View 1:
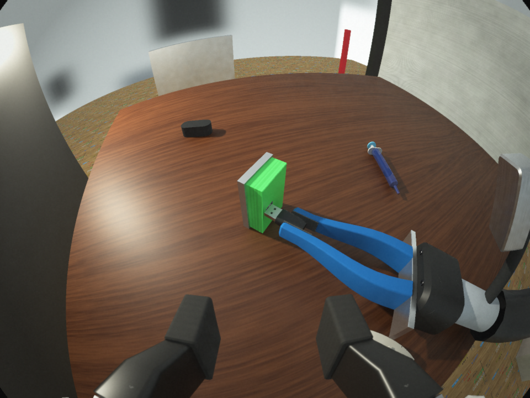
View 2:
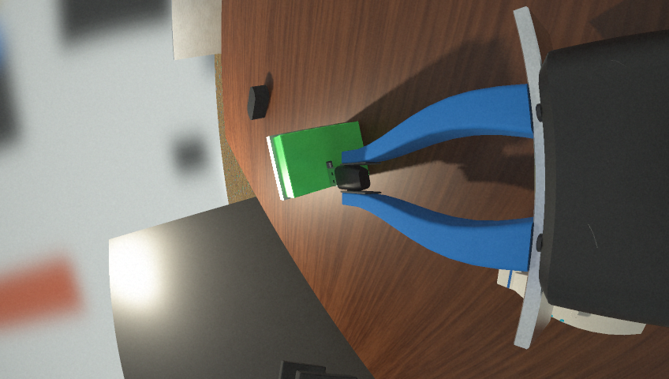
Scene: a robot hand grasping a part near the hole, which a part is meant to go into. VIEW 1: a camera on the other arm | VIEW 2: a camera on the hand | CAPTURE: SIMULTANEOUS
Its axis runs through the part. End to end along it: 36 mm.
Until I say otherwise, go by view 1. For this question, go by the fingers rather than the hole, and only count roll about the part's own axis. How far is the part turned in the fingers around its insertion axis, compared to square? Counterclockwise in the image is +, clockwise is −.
14°
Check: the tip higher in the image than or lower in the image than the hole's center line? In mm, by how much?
2.9 mm lower
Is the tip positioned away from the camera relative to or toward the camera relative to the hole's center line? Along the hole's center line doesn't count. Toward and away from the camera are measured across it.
toward
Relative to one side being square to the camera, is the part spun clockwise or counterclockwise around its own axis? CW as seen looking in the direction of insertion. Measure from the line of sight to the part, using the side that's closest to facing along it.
clockwise
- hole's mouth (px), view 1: [269, 206]
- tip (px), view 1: [267, 209]
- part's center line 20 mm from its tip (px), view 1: [286, 220]
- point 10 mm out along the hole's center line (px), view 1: [278, 211]
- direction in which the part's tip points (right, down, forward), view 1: [-0.82, -0.45, 0.35]
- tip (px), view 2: [331, 176]
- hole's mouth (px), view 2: [330, 169]
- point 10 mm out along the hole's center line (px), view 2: [338, 169]
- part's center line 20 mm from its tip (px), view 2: [348, 177]
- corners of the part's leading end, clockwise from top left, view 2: [326, 168], [332, 167], [335, 184], [330, 185]
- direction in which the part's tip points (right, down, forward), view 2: [-0.54, -0.05, 0.84]
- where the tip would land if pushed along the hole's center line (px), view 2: [330, 176]
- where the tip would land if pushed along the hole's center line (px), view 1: [266, 208]
